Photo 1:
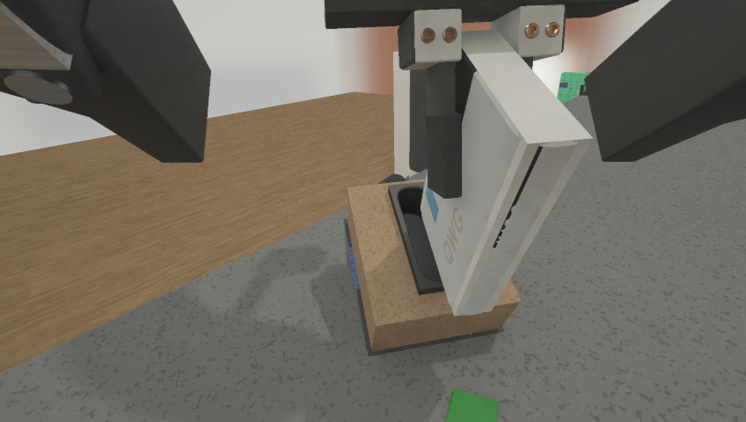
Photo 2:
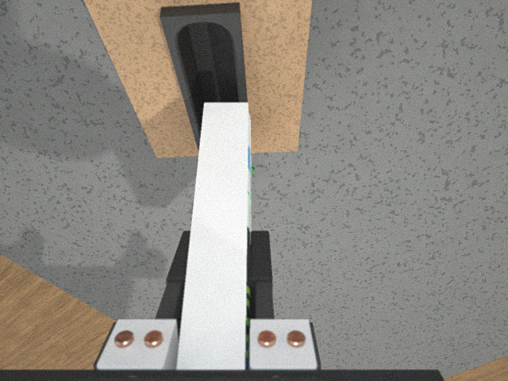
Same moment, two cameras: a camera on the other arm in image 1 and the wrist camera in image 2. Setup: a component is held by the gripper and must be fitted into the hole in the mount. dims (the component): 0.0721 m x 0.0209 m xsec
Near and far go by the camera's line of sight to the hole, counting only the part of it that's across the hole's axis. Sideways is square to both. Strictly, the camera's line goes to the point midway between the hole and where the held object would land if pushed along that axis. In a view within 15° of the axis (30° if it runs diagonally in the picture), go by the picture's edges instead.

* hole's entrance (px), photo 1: [425, 228]
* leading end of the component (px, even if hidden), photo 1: [452, 254]
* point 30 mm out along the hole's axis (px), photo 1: [433, 196]
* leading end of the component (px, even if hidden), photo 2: [230, 155]
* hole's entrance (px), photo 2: [214, 95]
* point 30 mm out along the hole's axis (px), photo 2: [212, 147]
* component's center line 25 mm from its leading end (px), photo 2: [228, 196]
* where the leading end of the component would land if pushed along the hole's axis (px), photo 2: [230, 135]
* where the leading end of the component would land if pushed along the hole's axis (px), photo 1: [447, 266]
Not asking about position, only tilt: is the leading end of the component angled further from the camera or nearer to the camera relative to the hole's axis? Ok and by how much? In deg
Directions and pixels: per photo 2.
1° further
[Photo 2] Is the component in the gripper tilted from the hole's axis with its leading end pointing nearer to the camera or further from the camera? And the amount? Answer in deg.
1° further
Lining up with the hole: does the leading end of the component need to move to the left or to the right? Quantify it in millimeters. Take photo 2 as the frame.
8.5 mm left
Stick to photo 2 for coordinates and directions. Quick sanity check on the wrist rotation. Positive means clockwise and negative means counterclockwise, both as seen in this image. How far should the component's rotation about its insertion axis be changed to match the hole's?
-3°
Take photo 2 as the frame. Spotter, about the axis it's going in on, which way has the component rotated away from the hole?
Clockwise
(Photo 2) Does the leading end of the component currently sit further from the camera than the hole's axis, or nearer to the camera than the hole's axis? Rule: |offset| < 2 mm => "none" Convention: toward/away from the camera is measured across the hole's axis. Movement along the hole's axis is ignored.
further
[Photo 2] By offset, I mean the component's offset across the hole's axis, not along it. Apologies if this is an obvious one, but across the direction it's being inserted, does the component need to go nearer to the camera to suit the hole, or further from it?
nearer
